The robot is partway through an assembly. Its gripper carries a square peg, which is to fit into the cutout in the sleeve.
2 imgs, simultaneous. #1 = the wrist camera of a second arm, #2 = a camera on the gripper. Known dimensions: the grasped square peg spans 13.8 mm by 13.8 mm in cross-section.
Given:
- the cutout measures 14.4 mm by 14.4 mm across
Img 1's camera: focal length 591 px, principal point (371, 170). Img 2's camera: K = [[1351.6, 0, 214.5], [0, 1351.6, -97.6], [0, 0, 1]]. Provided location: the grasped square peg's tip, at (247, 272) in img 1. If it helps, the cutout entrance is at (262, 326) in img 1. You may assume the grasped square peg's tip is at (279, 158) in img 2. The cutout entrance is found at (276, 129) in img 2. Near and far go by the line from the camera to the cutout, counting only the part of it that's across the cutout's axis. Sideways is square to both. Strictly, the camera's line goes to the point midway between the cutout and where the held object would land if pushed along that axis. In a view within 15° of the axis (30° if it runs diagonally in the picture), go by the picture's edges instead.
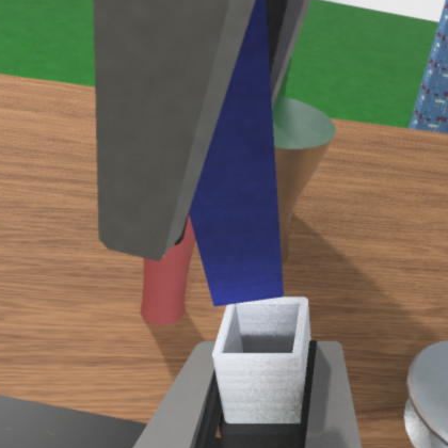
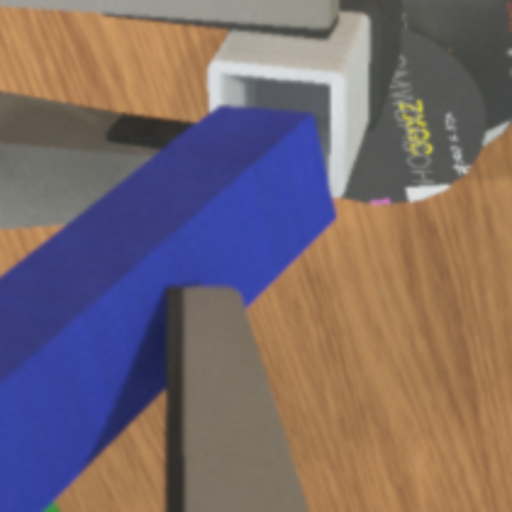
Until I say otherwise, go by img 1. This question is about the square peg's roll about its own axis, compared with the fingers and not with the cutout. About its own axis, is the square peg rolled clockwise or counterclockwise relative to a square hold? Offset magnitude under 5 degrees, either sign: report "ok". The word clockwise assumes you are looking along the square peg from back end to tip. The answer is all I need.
Counterclockwise
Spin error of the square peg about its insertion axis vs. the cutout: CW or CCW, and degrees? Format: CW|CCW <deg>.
CCW 12
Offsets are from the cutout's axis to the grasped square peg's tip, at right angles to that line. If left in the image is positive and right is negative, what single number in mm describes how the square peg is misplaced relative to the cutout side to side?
+1.8 mm
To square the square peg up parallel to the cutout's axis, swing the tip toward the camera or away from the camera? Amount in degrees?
21 degrees toward
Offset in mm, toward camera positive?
-3.7 mm
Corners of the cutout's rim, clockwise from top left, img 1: (235, 302), (299, 302), (292, 352), (221, 352)
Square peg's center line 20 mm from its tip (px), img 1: (238, 218)
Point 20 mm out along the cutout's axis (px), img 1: (253, 252)
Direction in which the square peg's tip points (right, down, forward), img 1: [-0.09, 0.63, 0.77]
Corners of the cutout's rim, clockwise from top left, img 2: (222, 74), (331, 85), (330, 185), (223, 172)
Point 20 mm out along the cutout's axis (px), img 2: (239, 207)
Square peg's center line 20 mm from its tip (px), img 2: (181, 245)
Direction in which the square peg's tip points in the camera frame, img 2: [0.58, -0.34, 0.74]
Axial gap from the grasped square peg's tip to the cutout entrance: 12.1 mm
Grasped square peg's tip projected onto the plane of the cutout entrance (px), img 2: (299, 113)
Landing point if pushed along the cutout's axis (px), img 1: (252, 315)
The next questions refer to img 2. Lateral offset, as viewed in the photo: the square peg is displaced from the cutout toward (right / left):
Right
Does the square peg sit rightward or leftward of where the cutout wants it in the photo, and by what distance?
Rightward, 1.9 mm
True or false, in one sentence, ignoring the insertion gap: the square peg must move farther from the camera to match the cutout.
True, it must move farther from the camera.
